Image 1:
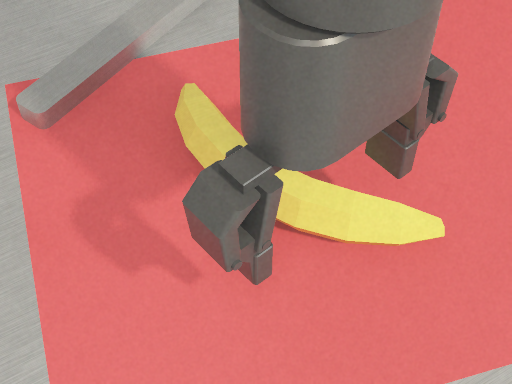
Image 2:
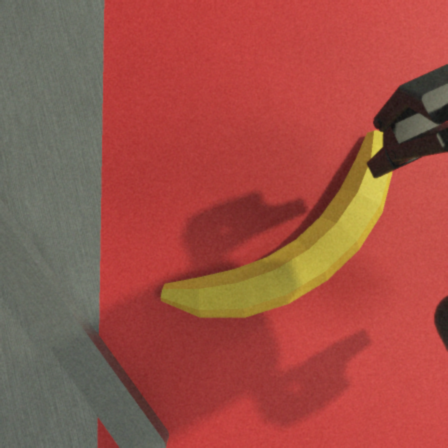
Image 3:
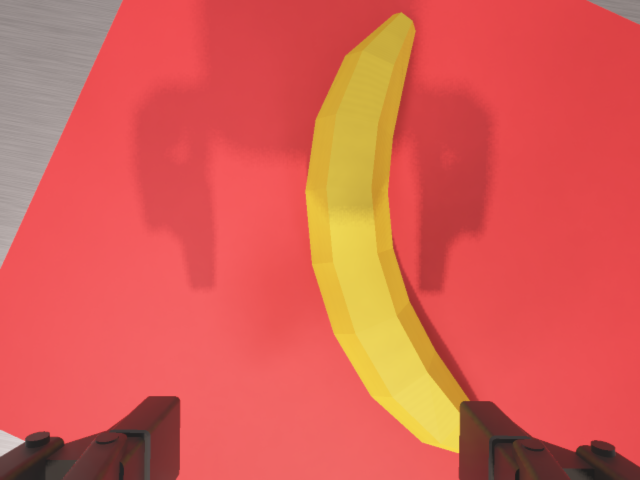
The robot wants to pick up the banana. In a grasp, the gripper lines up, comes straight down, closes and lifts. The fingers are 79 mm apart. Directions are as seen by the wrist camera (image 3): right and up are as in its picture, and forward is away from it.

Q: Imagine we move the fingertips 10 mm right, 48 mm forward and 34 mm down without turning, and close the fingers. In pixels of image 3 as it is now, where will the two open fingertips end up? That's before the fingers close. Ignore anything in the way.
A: (246, 465) and (445, 468)

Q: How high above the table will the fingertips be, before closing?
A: 5 mm

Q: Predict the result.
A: A finger hits the banana on the way in.
